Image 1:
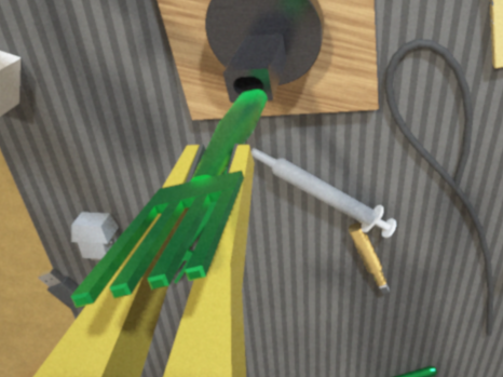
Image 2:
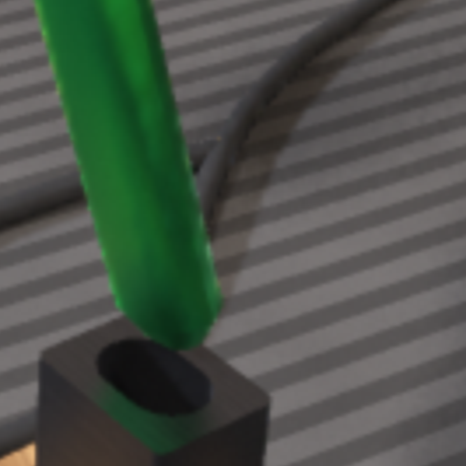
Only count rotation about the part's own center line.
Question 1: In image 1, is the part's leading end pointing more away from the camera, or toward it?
away
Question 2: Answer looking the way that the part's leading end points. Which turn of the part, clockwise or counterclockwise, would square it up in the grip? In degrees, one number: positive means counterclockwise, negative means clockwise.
-11
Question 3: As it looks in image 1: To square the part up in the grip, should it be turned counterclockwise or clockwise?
clockwise
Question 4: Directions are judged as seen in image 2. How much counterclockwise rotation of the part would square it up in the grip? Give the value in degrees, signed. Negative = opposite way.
-11
